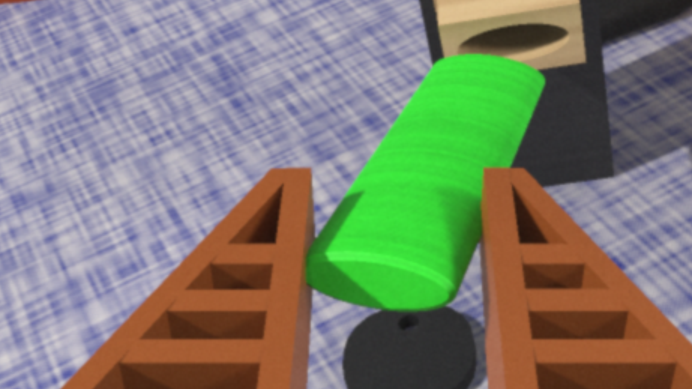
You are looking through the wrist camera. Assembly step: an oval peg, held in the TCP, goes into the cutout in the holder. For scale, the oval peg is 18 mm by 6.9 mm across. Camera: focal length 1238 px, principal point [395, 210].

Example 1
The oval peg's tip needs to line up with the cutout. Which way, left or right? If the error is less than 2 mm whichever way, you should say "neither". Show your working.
Tip at [488, 74], cutout at [512, 43]
Gap along the axis ≈ 7.0 mm
Pushed straight in, it lands at [486, 49]
Its miss has a component of 26.9 px left
Scale that way ≈ 6.24 px/mm
Offset = 26.9 / 6.24 = 4.3 mm
=> Right

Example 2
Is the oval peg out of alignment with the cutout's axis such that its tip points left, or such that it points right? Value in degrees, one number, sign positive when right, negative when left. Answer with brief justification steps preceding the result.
Tip at [488, 74]
50 mm back along its center line: [416, 206]
If it were straight, that would be at [510, 302]
The difference has a component of 80.4 px left
At about 8.05 px/mm, that's 80.4 / 8.05 = 10.0 mm
Its rear end leans asin(10.0 / 50) = 12° that way, so its tip points right
=> 12

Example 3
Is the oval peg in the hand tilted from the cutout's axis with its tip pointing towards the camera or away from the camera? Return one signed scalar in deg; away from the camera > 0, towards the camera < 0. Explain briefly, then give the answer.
Tip at [488, 74]
50 mm back along its center line: [416, 206]
If it were straight, that would be at [510, 302]
The difference has a component of 86.8 px towards the camera
At about 5.87 px/mm, that's 86.8 / 5.87 = 14.8 mm
Its rear end leans asin(14.8 / 50) = 17° that way, so its tip points away from the camera
=> 17

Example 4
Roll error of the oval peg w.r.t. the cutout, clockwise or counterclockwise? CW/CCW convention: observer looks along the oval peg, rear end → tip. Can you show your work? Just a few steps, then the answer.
Across its tip, its midline runs from [439, 68] to [539, 80]
Matched to the cutout, that would run from [439, 77] to [539, 71]
So it's rolled about 11° clockwise
=> Clockwise

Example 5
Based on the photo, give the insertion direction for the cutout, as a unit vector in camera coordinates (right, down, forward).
[0.00, -0.66, 0.75]

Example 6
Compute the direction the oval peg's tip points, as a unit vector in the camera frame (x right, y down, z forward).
[0.24, -0.42, 0.88]

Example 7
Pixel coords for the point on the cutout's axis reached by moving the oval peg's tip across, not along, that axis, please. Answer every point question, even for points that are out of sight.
[515, 68]

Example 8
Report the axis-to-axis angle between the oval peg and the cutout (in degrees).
21°
